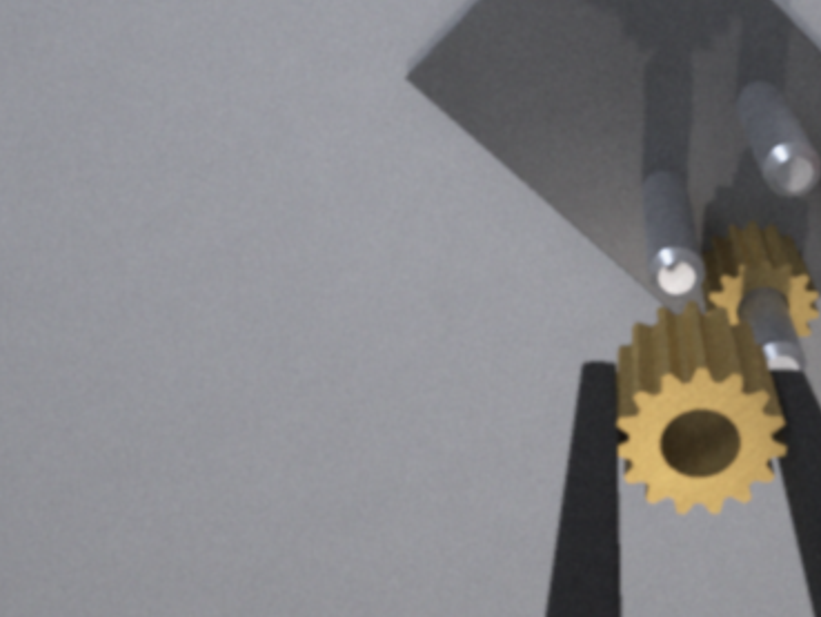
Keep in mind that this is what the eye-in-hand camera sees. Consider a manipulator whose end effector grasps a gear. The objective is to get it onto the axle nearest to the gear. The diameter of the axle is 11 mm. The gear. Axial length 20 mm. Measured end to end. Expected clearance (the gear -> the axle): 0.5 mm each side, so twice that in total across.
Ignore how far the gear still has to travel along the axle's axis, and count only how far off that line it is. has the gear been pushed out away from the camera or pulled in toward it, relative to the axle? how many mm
pushed out away from the camera, 3.7 mm
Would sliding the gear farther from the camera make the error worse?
Yes
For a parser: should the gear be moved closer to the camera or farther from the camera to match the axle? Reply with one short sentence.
It should be moved closer to the camera.
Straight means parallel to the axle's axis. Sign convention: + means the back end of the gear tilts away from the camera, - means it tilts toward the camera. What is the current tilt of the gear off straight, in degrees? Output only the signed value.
-2
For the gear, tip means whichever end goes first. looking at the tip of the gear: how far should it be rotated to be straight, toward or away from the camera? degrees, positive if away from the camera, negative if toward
-2°
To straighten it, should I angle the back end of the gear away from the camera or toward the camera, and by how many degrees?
Away from the camera, 2 degrees
